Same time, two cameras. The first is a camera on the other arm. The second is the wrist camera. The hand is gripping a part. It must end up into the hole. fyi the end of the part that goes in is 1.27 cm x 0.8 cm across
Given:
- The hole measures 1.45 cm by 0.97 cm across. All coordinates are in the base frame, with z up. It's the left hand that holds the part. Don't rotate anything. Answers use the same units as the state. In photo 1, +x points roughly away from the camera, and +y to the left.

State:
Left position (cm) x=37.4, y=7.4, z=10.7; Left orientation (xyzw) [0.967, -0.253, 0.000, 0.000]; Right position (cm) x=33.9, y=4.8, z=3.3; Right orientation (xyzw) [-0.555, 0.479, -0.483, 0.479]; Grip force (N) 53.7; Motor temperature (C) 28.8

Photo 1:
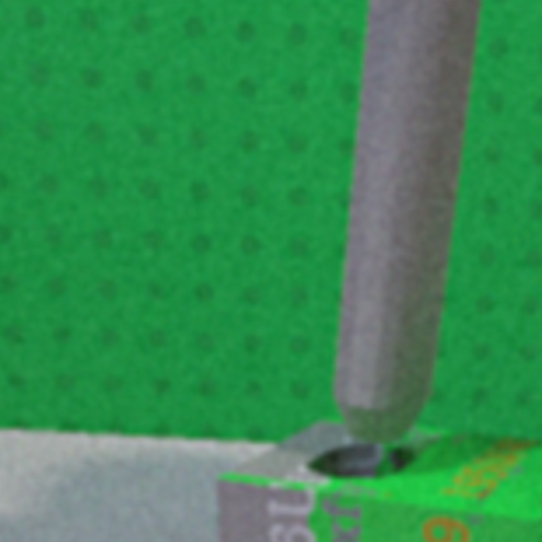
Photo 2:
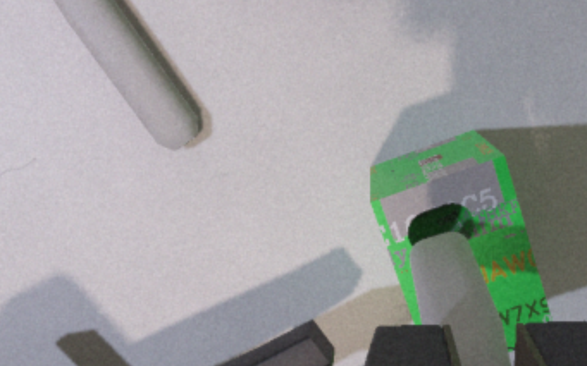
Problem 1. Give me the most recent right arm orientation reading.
[-0.555, 0.479, -0.483, 0.479]
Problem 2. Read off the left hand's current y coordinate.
7.4
